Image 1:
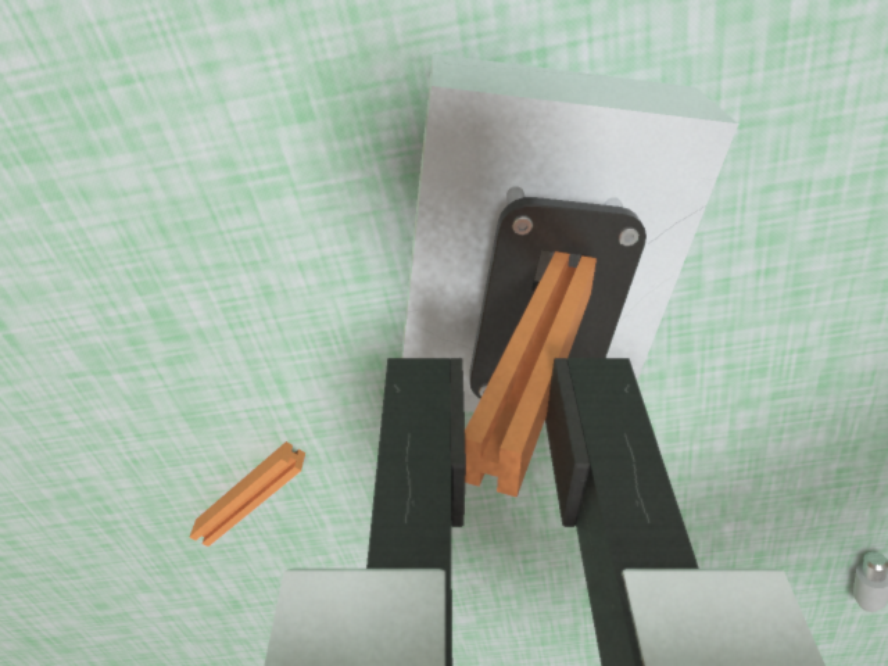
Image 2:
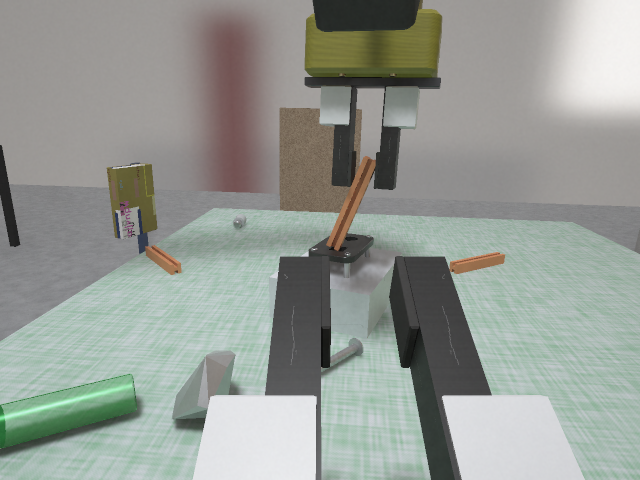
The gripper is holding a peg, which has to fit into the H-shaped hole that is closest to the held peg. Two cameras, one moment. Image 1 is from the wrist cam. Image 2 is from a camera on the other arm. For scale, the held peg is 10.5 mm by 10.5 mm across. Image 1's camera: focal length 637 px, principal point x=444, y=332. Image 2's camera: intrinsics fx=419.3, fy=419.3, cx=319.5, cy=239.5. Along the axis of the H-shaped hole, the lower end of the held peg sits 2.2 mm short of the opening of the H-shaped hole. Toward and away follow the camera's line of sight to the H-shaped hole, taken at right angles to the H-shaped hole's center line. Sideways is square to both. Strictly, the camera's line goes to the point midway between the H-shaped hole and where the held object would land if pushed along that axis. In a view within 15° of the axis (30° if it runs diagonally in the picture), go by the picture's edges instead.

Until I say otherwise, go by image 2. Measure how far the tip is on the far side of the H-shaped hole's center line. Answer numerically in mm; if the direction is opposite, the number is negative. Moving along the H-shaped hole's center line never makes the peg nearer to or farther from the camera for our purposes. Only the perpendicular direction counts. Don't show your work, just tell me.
-1
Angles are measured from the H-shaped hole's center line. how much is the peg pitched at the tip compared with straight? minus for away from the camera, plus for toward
-7.2°
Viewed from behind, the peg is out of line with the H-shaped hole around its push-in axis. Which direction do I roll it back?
Clockwise
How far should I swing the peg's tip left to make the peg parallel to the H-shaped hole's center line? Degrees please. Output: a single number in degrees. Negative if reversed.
-19.9
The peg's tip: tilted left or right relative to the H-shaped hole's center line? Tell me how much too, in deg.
19.9° left
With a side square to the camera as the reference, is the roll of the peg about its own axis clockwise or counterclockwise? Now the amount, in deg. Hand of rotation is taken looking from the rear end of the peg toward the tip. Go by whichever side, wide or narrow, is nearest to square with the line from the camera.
Unclear from this view: probably between 12.0° clockwise and 23.0° counterclockwise. I'd look again from closer, or from another side.
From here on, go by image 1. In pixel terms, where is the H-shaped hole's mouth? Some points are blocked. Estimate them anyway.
x=558, y=273
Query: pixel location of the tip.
x=573, y=273
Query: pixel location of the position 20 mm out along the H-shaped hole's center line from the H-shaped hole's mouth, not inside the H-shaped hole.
x=571, y=315
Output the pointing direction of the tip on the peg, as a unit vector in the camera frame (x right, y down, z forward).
[0.35, -0.52, 0.78]
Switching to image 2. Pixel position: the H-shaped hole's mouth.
x=338, y=248
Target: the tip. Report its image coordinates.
x=333, y=245
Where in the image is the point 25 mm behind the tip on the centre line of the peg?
x=345, y=218
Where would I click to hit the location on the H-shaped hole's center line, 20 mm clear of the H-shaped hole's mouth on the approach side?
x=338, y=224
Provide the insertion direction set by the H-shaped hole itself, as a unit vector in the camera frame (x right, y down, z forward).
[-0.02, 0.96, 0.28]
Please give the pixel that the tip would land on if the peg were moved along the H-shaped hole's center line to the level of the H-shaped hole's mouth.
x=333, y=248
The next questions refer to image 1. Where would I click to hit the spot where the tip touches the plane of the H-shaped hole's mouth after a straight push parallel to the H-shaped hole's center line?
x=571, y=268
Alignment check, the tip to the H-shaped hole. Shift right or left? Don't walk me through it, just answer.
Left
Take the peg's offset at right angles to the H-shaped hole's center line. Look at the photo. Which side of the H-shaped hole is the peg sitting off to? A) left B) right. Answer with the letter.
B
